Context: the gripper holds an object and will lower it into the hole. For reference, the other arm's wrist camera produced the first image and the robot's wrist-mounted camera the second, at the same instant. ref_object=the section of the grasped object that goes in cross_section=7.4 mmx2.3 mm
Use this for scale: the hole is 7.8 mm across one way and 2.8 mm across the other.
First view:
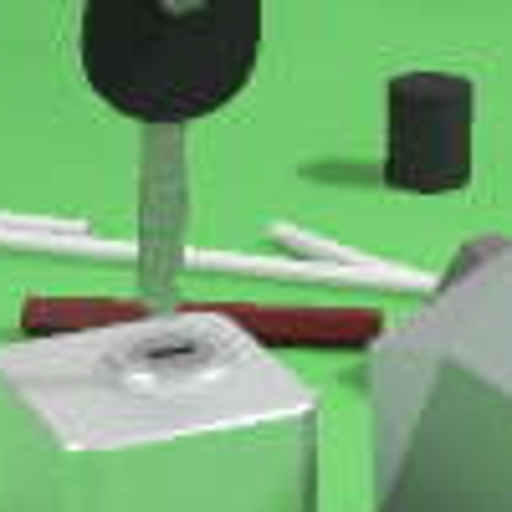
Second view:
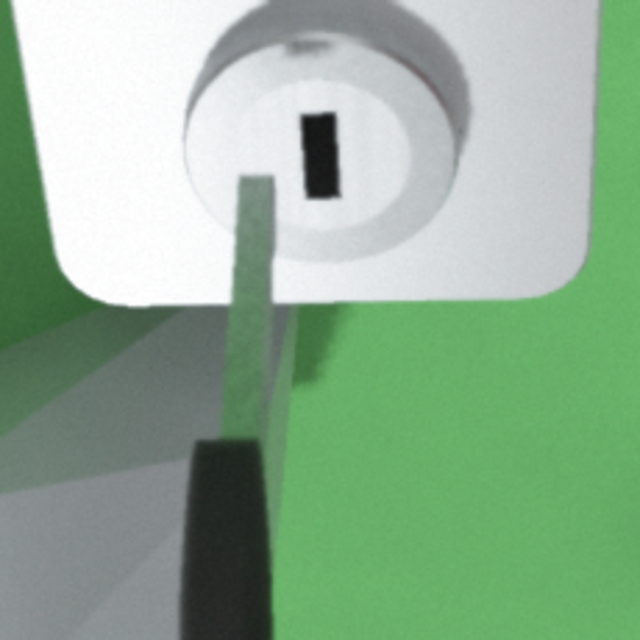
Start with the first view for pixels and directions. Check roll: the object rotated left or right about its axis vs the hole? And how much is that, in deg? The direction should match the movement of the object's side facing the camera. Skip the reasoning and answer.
Left, 1°

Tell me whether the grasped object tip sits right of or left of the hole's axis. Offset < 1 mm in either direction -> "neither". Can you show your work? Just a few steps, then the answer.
Leading end at [161, 317], hole at [171, 352]
Gap along the axis ≈ 7.9 mm
Pushed straight in, it lands at [162, 365]
Its miss has a component of 9.8 px left
Scale that way ≈ 6.55 px/mm
Offset = 9.8 / 6.55 = 1.5 mm
Answer: Left

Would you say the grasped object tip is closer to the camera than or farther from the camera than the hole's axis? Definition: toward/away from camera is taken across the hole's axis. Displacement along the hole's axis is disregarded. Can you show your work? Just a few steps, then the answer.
The first view: leading end at [161, 317], hole at [171, 352]
The second view: leading end at [259, 187], hole at [320, 156]
Let g be the gap along the axis, d the offset away from the first view's camera, and s the offset to the right in the first view
s ≈ -1.5 mm
In the first view it looks 5.4 mm out along the axis: 0.92 g + 0.39 d = 5.4
In the second view it looks -4.2 mm across the axis (right is positive): 0.96 d - 0.28 s = -4.2
Solving: g = 7.9 mm, d = -4.8 mm
Answer: Closer

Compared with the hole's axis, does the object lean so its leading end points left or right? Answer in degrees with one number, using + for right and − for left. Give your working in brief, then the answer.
Leading end at [161, 317]
30 mm back along its center line: [167, 124]
If it were straight, that would be at [158, 126]
The difference has a component of 9.9 px right
At about 6.9 px/mm, that's 9.9 / 6.9 = 1.4 mm
Its tail end leans asin(1.4 / 30) = 3° that way, so its leading end points left
Answer: -3

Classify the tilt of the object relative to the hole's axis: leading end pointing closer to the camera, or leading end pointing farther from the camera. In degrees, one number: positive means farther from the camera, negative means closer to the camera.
-1
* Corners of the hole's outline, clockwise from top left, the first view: [144, 353], [192, 344], [198, 351], [151, 360]
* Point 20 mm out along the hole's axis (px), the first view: [169, 229]
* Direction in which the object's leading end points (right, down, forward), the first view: [-0.08, 0.88, 0.47]
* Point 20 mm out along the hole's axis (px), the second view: [312, 332]
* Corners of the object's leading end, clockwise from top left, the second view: [242, 175], [275, 174], [277, 199], [244, 199]
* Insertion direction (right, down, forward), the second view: [0.00, -0.75, 0.66]
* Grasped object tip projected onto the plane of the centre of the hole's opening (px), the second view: [264, 121]
